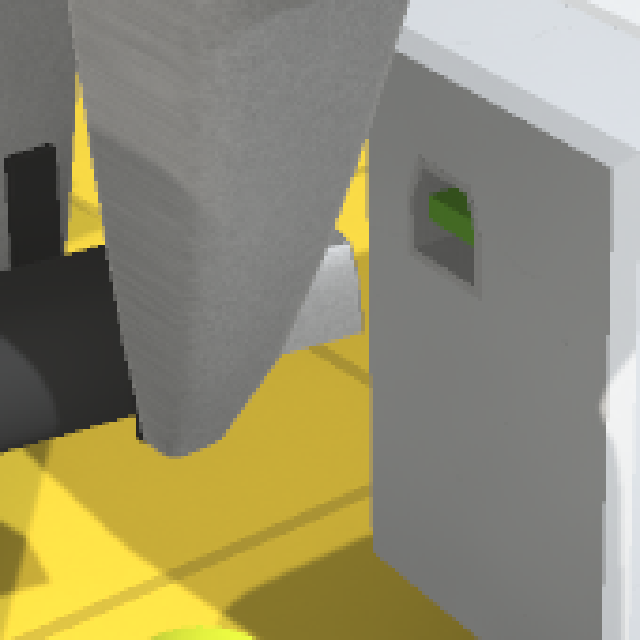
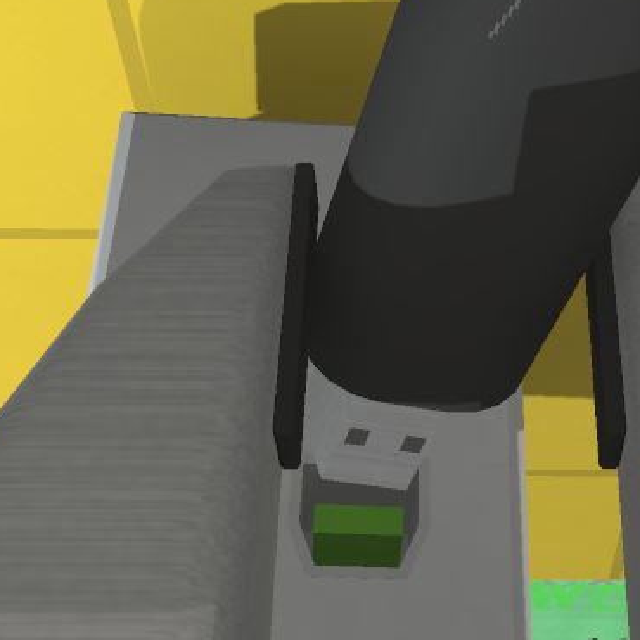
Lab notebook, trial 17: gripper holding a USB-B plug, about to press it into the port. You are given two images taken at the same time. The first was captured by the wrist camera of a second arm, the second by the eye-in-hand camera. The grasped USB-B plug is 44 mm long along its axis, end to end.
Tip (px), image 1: (341, 267)
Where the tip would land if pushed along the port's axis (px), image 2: (359, 502)

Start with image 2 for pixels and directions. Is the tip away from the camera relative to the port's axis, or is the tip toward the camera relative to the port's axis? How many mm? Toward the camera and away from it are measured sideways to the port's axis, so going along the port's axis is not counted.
Away, 1 mm

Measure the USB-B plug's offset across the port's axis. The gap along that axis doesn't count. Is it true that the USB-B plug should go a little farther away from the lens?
No
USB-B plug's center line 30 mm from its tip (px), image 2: (504, 131)
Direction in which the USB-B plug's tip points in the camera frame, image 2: [-0.28, 0.64, 0.71]
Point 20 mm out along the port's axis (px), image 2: (372, 373)
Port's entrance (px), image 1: (444, 223)
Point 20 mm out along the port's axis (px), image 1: (229, 291)

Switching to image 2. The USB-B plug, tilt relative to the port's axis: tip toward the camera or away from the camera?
Toward

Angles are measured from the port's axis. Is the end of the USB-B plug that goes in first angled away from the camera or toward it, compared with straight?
toward
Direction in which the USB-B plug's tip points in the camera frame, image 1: [0.93, -0.21, 0.30]
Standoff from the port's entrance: 10 mm
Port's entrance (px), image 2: (359, 515)
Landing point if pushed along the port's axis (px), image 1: (444, 235)
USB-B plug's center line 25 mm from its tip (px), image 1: (35, 351)
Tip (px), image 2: (364, 437)
